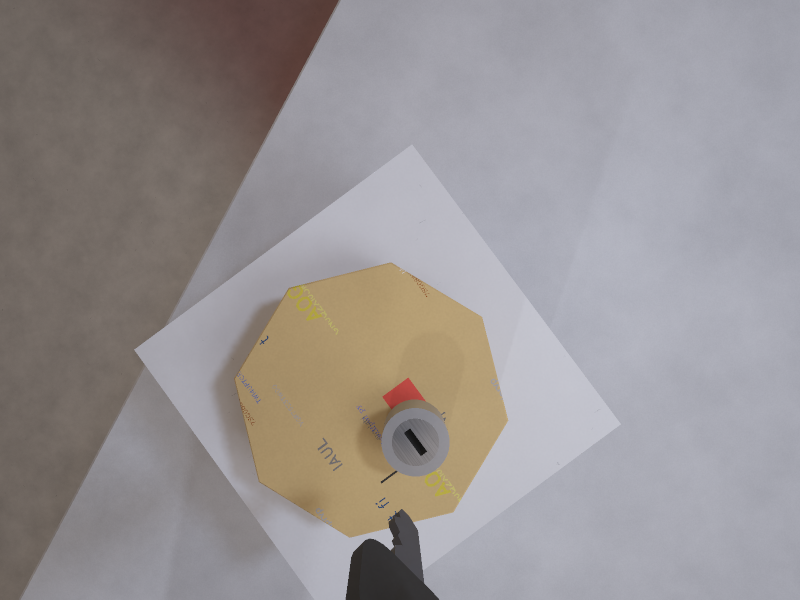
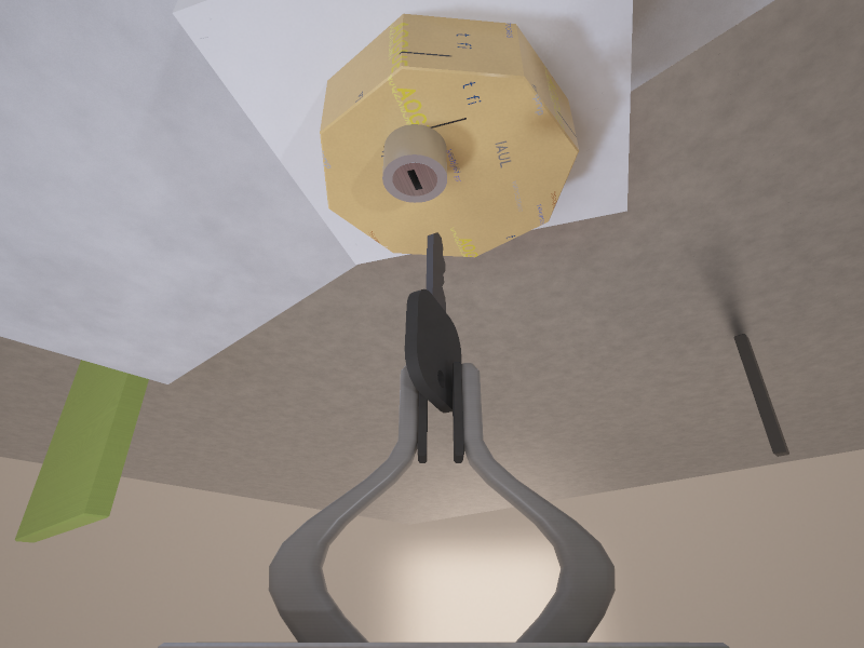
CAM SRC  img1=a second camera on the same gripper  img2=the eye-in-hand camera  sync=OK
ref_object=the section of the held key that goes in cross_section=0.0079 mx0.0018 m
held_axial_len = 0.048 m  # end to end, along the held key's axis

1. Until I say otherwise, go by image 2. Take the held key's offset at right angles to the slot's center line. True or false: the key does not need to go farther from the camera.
False

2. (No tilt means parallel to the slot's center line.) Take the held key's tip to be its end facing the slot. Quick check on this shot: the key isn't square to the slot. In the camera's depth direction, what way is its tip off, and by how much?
Away from the camera, 4°

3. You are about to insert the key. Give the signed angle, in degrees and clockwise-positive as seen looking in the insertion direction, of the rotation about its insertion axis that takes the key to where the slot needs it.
+8°

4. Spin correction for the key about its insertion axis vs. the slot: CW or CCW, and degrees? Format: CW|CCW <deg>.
CW 8

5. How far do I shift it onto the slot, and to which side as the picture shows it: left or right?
6.2 mm to the left

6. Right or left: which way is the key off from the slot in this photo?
It's off to the right.

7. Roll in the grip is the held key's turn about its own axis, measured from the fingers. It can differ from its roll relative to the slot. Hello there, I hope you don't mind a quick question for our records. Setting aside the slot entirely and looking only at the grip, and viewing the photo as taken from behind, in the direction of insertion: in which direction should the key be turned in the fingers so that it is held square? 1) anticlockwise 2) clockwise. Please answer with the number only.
2

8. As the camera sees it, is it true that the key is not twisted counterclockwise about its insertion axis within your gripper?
No
